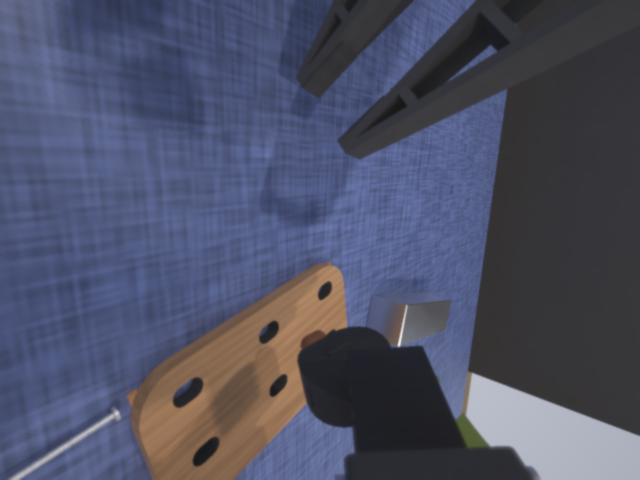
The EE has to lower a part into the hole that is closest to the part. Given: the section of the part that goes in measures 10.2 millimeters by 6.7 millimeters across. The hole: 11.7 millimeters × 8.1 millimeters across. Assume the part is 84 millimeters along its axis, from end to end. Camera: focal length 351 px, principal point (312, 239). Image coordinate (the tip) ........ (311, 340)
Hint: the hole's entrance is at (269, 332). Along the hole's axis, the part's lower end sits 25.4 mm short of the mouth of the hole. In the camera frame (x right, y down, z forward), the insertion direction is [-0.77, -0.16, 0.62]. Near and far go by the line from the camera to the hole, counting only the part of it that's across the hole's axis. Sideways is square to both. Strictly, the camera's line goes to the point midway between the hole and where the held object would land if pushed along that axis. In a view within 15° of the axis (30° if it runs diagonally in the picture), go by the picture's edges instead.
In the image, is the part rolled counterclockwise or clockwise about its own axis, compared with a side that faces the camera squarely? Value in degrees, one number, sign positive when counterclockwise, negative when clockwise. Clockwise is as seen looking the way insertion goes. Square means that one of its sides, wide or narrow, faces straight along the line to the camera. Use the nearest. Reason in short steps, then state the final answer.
Across its tip, its midline runs from (300, 346) to (322, 334)
Square to the camera, that would run from (303, 350) to (320, 329)
So it's rolled about 29° clockwise
So: -29
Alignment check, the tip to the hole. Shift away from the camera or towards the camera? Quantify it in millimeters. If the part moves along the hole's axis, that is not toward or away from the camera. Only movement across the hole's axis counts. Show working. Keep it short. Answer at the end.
Tip at (311, 340), hole at (269, 332)
Gap along the axis ≈ 25.4 mm
Pushed straight in, it lands at (263, 318)
Its miss has a component of 10.7 px towards the camera
Scale that way ≈ 1.59 px/mm
Offset = 10.7 / 1.59 = 6.7 mm
So: Away, 6.7 mm
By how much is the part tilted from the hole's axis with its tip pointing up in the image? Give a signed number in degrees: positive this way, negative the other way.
13
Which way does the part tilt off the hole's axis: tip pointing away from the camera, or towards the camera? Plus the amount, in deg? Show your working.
Tip at (311, 340)
10 mm back along its center line: (327, 354)
If it were straight, that would be at (334, 350)
The difference has a component of 3.4 px towards the camera
At about 1.49 px/mm, that's 3.4 / 1.49 = 2.3 mm
Its rear end leans asin(2.3 / 10) = 13° that way, so its tip points away from the camera
So: Away, 13°
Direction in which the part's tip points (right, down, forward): [-0.53, -0.24, 0.81]
